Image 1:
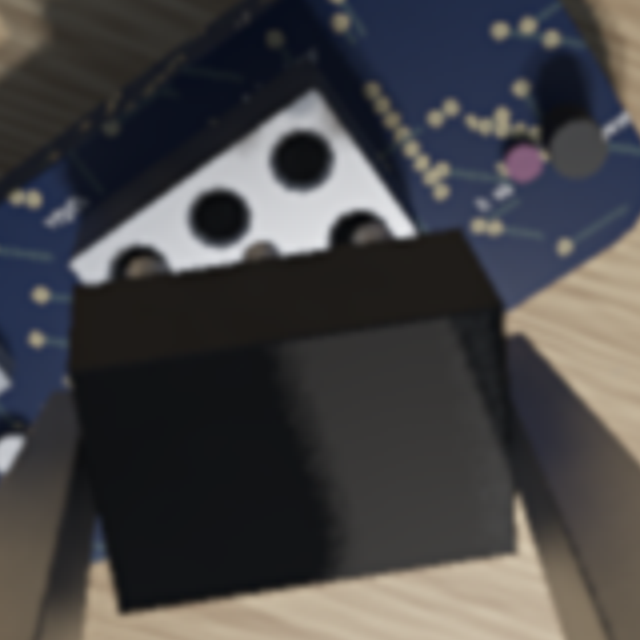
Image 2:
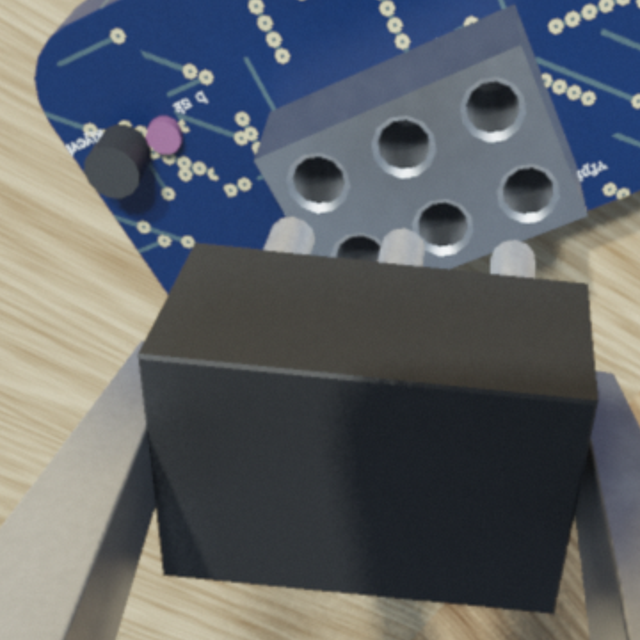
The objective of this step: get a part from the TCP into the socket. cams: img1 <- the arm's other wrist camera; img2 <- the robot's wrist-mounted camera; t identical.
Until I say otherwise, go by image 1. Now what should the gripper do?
Tilt the part's rear end 3° to the left, pivoting on its leading end. Turn it 28° anticlockwise, as seen from its rear end. Move the part 1.9 mm to the left and 2.5 mm further from the camera. Then slide it straight in.
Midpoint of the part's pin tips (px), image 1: (269, 313)
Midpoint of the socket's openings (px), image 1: (248, 256)
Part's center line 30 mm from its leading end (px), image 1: (298, 445)
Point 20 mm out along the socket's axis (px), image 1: (252, 323)
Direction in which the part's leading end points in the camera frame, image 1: [-0.09, -0.49, 0.87]
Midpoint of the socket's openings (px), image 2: (423, 188)
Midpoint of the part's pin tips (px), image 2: (400, 296)
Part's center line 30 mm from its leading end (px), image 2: (369, 464)
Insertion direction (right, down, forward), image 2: [-0.01, -0.62, 0.78]
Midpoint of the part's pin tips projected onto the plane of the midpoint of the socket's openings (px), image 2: (406, 204)
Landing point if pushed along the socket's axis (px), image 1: (263, 236)
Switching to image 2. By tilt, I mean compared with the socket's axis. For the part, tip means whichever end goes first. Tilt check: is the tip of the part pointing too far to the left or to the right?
right
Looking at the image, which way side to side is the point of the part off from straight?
Right
